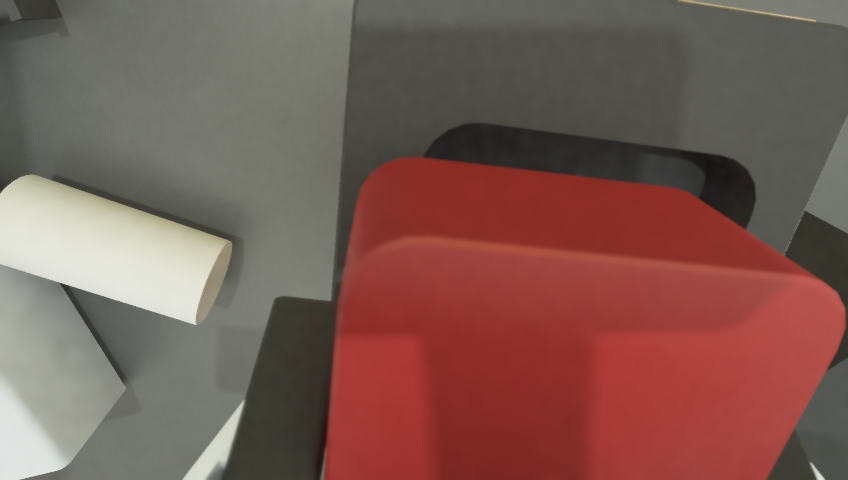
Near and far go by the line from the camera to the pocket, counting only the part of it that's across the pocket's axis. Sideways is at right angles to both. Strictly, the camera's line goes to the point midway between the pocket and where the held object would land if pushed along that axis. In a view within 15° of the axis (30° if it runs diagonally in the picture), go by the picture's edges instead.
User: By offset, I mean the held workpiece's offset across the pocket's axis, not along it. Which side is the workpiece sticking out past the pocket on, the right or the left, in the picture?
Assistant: left
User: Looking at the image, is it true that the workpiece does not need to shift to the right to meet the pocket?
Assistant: No
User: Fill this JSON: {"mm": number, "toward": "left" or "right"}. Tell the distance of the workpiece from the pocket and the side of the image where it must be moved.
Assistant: {"mm": 8.0, "toward": "right"}
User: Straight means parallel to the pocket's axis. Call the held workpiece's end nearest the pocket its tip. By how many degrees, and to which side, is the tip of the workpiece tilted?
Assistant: 2° to the left
